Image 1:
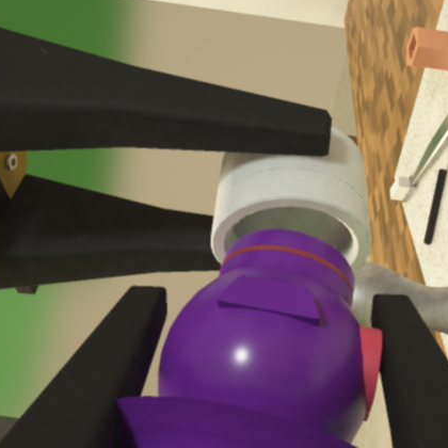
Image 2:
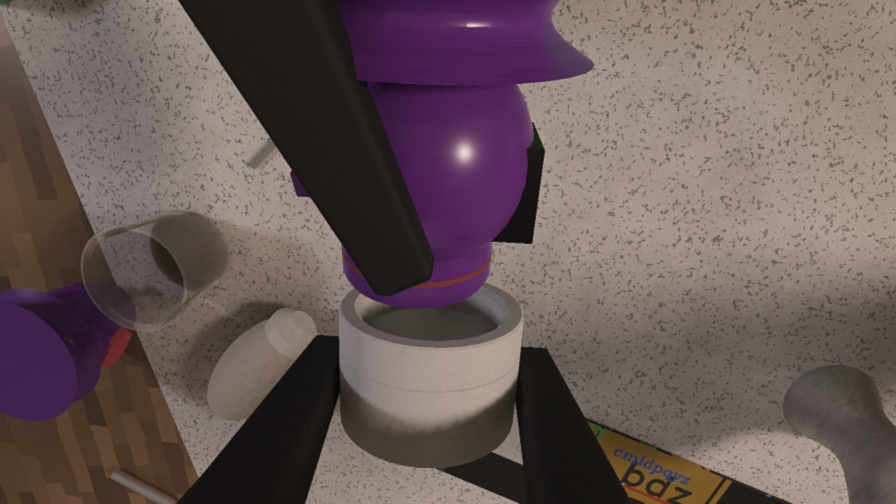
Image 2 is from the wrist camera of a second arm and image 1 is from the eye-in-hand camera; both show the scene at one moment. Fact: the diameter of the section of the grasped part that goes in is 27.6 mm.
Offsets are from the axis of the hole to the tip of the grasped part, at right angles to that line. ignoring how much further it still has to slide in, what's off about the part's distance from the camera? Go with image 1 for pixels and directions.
it's too close
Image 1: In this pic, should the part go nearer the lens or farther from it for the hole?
Farther
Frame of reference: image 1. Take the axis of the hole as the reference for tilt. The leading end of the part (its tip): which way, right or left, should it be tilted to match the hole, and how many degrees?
Left, 10°
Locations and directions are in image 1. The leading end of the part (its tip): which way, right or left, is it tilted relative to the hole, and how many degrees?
Right, 10°
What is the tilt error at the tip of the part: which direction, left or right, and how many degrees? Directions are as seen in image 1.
Right, 10°
